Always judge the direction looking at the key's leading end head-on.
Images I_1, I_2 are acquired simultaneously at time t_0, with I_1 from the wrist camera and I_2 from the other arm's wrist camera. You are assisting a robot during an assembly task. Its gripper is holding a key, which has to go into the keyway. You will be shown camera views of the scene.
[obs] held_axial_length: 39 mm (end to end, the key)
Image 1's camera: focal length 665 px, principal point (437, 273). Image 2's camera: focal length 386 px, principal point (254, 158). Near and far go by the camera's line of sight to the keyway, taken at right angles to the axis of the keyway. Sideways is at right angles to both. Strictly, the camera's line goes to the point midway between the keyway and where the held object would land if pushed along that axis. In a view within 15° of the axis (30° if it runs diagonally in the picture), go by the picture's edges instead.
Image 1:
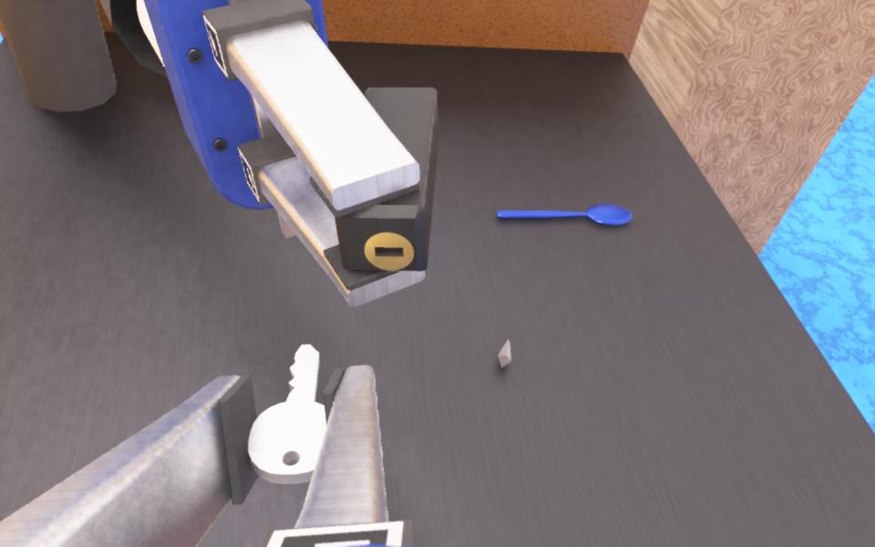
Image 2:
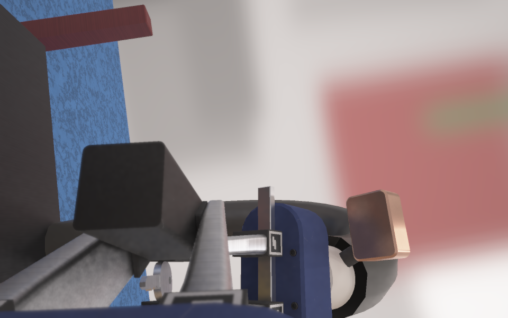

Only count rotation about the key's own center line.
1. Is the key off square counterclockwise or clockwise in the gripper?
Counterclockwise
